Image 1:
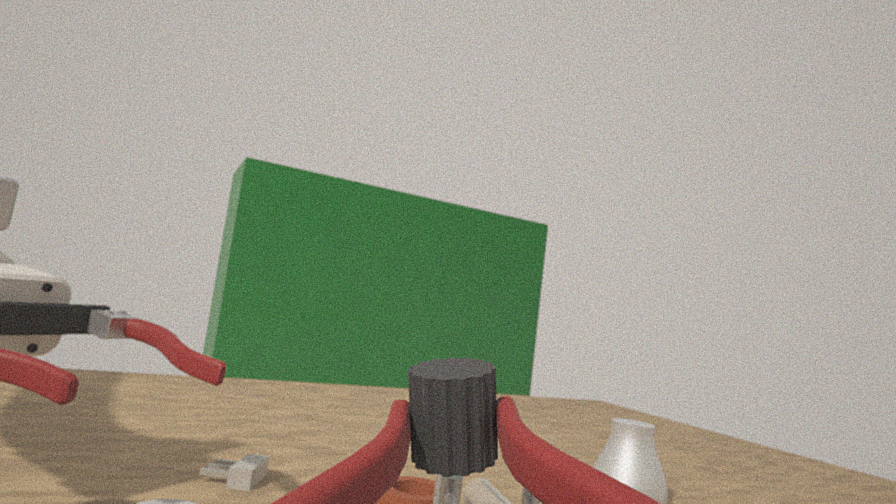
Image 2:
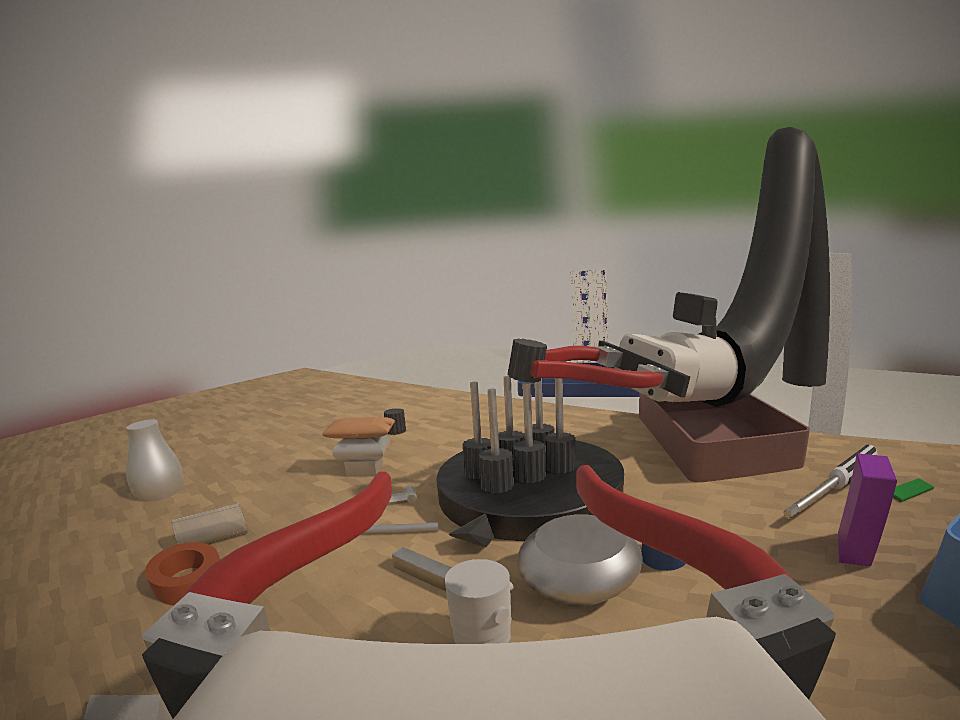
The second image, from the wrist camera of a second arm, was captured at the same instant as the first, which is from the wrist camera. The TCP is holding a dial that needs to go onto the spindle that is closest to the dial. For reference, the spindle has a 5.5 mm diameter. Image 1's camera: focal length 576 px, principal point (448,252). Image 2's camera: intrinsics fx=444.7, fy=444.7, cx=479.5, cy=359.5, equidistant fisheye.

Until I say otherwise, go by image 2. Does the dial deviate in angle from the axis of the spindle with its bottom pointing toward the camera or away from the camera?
Away
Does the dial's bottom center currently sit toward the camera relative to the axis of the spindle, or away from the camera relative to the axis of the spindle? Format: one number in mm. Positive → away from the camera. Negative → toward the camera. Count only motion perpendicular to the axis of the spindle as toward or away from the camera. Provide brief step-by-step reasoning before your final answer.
Image 2: bottom at (524,377), spindle at (526,383)
Image 1: bottom at (454,457), spindle at (452,476)
Let g be the gap along the axis, d the offset away from image 2's camera, and s the offset to the right in image 2
s ≈ -1.5 mm
In image 2 it looks 3.9 mm out along the axis: 0.97 g + 0.23 d = 3.9
In image 1 it looks 0.0 mm across the axis (right is positive): 0.89 d - 0.45 s = 0.0
Solving: g = 4.2 mm, d = -0.8 mm
Answer: -0.8
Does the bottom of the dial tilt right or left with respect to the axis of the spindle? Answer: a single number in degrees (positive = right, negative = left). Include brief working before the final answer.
Bottom at (524,377)
20 mm back along its center line: (529,348)
If it were straight, that would be at (522,347)
The difference has a component of 6.5 px right
At about 1.53 px/mm, that's 6.5 / 1.53 = 4.2 mm
Its back end leans asin(4.2 / 20) = 12° that way, so its bottom points left
Answer: -12
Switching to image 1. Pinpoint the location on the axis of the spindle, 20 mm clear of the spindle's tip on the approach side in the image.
(461,397)
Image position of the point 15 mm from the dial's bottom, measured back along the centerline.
(452,401)
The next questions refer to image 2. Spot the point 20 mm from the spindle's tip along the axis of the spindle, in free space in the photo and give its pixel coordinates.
(525,353)
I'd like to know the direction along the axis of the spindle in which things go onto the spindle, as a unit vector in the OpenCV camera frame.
[0.06, 0.98, 0.17]
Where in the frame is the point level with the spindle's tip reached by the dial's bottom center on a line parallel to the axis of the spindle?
(524,383)
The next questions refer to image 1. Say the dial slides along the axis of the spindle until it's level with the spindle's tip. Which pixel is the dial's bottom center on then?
(452,474)
